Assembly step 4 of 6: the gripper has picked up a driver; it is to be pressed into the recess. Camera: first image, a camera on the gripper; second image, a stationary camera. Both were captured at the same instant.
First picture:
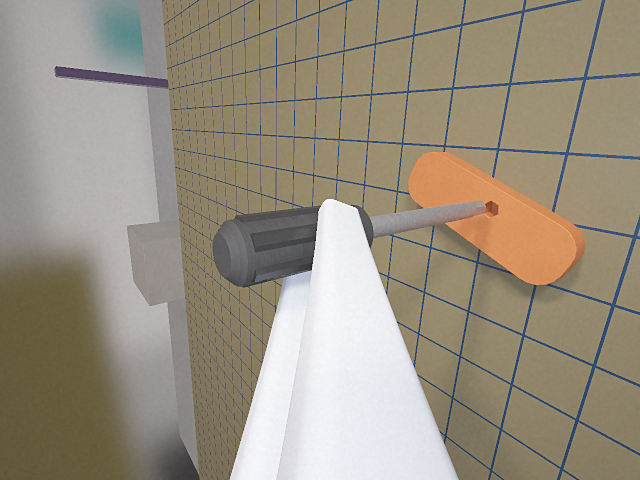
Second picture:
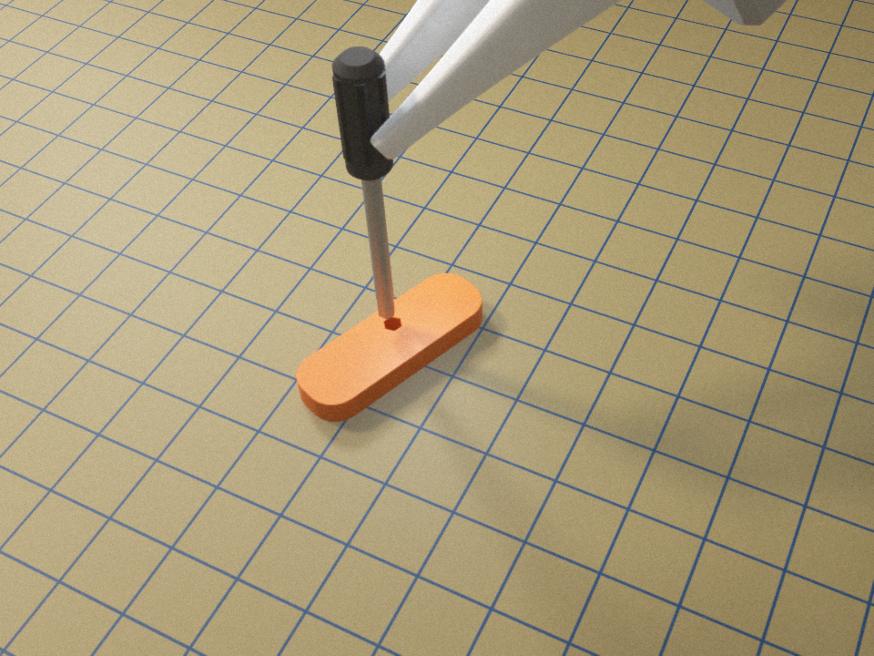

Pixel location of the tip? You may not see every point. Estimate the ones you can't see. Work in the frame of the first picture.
(479, 207)
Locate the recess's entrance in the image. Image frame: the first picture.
(490, 209)
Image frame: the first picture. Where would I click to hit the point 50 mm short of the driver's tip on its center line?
(412, 220)
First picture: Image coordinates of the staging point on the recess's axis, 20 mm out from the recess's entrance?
(468, 213)
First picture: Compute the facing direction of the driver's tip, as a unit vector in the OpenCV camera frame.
[0.78, -0.15, 0.60]
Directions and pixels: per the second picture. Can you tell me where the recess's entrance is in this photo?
(392, 323)
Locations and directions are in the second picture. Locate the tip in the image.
(386, 313)
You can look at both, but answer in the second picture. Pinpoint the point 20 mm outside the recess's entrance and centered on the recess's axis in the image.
(389, 291)
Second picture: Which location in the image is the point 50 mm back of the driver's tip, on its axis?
(376, 226)
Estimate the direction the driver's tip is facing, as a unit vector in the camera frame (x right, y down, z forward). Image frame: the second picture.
[0.04, 0.66, 0.75]
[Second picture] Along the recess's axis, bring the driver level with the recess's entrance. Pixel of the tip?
(388, 325)
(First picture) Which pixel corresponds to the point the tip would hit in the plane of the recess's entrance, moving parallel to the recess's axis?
(487, 206)
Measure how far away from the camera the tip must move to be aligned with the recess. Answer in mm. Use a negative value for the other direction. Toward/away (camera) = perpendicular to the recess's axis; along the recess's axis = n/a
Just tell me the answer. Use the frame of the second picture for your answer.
1
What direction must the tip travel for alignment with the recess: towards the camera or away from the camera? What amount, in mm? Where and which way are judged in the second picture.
Away, 1 mm
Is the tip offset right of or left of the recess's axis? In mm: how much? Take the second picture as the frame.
Left, 2 mm
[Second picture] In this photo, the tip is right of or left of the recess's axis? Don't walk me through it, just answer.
Left
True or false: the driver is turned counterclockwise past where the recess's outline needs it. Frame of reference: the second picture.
False
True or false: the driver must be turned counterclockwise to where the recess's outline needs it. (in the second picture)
True
